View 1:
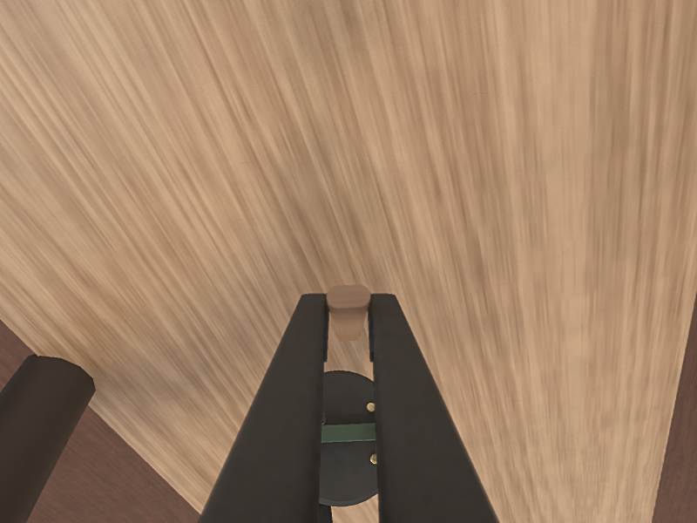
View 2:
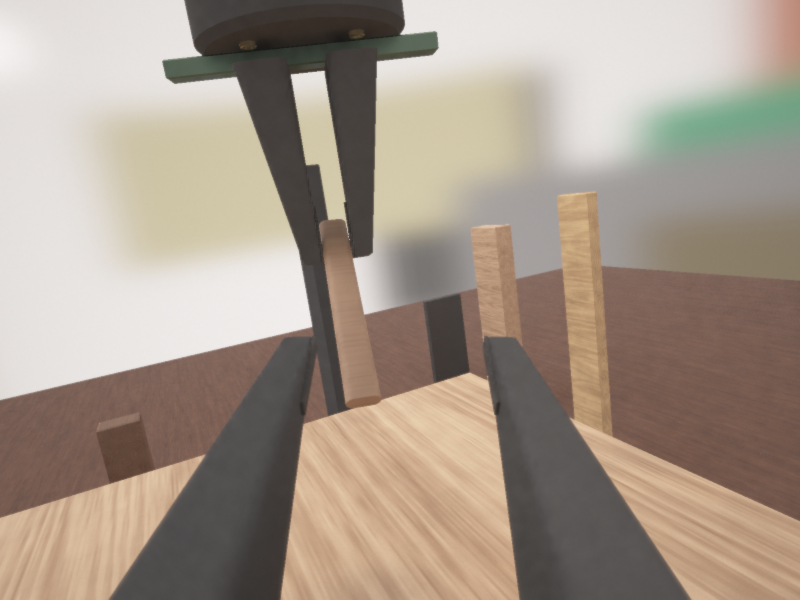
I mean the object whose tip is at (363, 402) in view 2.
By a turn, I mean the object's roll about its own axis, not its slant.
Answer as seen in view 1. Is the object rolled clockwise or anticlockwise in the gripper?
Anticlockwise
